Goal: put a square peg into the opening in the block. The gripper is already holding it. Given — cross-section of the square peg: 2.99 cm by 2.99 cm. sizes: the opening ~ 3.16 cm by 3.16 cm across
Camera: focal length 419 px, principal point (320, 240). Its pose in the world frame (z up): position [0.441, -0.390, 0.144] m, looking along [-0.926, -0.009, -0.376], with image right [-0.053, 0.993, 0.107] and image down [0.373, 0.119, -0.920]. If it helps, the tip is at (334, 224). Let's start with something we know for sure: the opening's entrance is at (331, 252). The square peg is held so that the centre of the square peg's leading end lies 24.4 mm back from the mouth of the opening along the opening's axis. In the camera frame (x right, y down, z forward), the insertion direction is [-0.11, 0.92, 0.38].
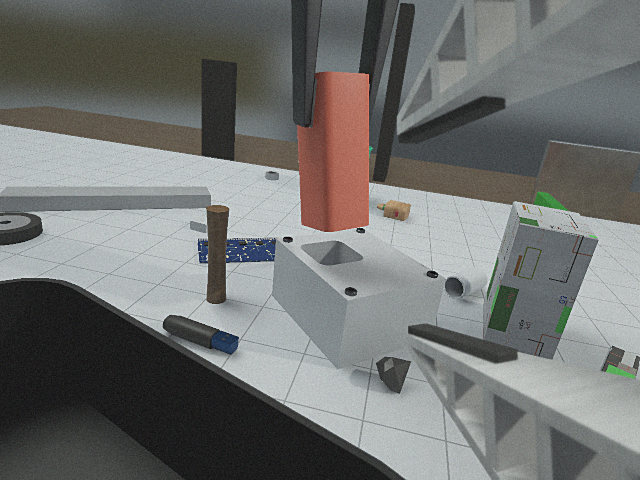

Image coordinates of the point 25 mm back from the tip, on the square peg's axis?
(333, 178)
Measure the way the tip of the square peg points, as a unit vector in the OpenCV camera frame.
[0.03, 0.97, 0.24]
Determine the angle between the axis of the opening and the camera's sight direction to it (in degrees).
66.4
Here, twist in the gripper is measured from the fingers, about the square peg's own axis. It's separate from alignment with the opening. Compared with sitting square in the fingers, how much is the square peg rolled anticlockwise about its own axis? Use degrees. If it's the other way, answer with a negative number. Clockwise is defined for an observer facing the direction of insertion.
-0.2
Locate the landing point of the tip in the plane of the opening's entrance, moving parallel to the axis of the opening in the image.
(329, 264)
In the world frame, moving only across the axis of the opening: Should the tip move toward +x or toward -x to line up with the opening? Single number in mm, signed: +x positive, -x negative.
-17.3
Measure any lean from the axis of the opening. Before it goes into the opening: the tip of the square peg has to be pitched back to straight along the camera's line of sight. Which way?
Away from the lens
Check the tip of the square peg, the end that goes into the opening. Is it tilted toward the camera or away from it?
Toward the camera
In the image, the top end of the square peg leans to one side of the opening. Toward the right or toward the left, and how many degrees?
Toward the left, 8.4°
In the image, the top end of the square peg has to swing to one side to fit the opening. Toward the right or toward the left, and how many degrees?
Toward the right, 8.4°
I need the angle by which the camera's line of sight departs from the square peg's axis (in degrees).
78.0
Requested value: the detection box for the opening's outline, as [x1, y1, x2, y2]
[296, 239, 367, 266]
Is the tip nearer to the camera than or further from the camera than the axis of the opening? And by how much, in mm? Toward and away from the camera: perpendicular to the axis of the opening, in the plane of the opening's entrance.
17.3 mm nearer
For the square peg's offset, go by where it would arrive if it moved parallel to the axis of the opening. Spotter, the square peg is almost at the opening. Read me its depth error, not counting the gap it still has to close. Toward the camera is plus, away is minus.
+17.3 mm
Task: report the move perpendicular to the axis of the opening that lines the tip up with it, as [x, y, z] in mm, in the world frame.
[-17.3, 0.6, 0.0]
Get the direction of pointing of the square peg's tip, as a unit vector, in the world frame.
[0.13, 0.14, -0.98]
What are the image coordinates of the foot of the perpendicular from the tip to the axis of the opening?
(336, 214)
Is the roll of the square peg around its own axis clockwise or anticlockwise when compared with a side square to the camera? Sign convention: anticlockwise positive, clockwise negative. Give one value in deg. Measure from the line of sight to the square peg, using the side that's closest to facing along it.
34.3
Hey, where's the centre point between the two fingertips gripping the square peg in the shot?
(331, 126)
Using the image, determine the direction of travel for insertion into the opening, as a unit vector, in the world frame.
[0.00, 0.00, -1.00]
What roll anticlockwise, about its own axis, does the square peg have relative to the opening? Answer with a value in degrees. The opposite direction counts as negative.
1.3
